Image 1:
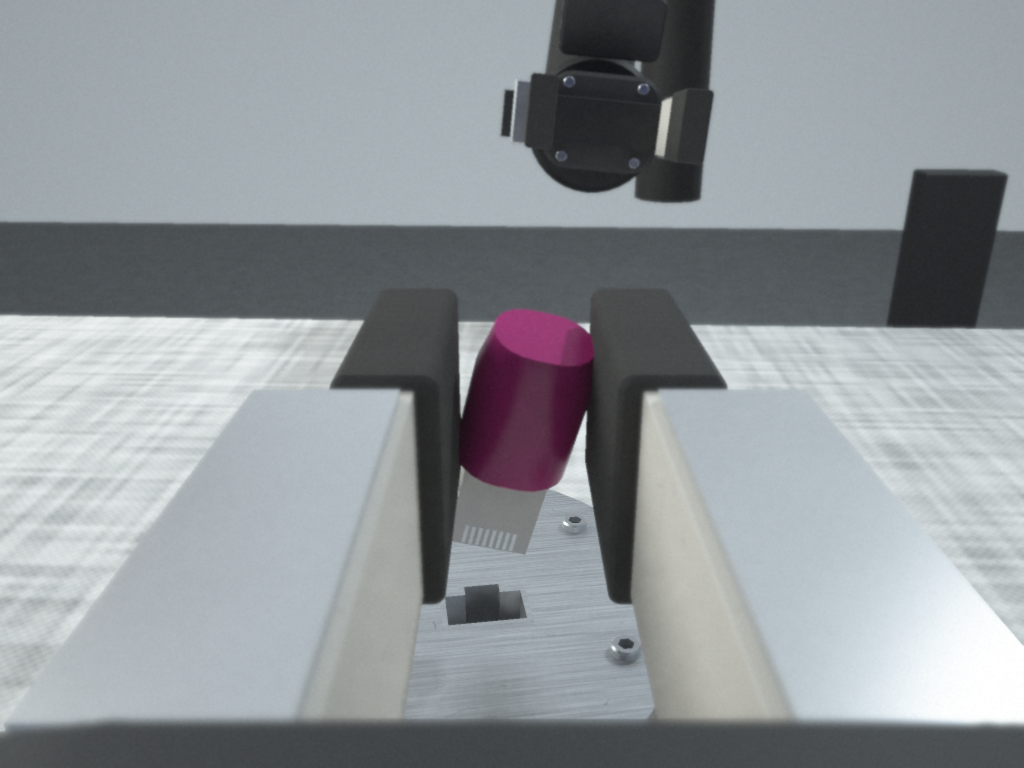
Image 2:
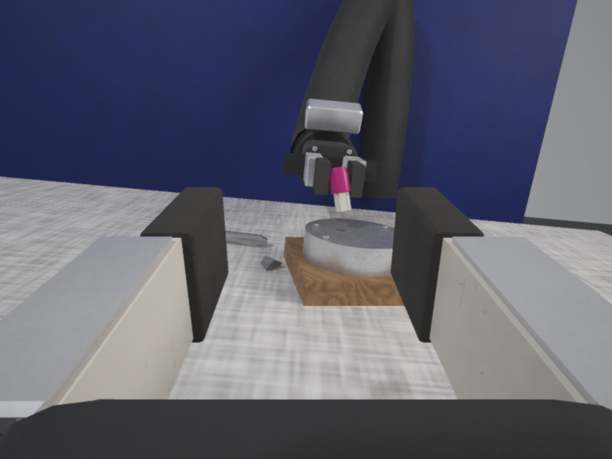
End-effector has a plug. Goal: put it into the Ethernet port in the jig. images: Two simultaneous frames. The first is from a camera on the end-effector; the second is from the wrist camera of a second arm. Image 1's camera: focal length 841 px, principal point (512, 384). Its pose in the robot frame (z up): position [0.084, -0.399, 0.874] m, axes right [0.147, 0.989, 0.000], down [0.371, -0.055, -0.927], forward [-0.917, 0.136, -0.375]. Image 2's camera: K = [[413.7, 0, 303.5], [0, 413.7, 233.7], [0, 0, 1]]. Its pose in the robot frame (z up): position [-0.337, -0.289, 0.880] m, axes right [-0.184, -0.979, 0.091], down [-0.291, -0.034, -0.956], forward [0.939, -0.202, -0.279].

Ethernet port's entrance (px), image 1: (485, 607)
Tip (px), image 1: (487, 532)
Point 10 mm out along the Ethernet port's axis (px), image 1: (484, 553)
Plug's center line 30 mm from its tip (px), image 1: (535, 368)
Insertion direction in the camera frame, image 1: [0.00, 0.93, 0.38]
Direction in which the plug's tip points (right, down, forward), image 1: [-0.22, 0.80, 0.56]
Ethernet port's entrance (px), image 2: (342, 230)
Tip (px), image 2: (343, 211)
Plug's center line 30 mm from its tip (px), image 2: (338, 174)
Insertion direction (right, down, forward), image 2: [-0.09, 0.96, 0.28]
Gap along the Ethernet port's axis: 0.0153 m
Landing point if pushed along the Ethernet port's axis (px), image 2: (341, 229)
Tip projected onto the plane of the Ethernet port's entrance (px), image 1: (488, 617)

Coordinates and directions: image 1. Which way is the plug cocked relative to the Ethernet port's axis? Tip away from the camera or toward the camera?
Away

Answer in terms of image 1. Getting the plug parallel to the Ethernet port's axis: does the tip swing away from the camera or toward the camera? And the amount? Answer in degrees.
Toward, 14 degrees

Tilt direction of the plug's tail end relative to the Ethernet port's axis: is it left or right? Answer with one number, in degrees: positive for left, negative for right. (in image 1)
-12

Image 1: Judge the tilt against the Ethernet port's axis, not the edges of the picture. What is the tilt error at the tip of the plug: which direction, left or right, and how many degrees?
Left, 12°

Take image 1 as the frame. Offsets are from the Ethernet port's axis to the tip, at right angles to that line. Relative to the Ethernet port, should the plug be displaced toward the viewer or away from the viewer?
Away from the viewer

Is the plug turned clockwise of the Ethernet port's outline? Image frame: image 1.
Yes.

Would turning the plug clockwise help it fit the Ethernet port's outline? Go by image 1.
No.

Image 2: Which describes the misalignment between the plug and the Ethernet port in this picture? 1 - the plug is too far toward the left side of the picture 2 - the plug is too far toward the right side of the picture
1

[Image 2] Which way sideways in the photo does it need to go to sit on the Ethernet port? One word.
right
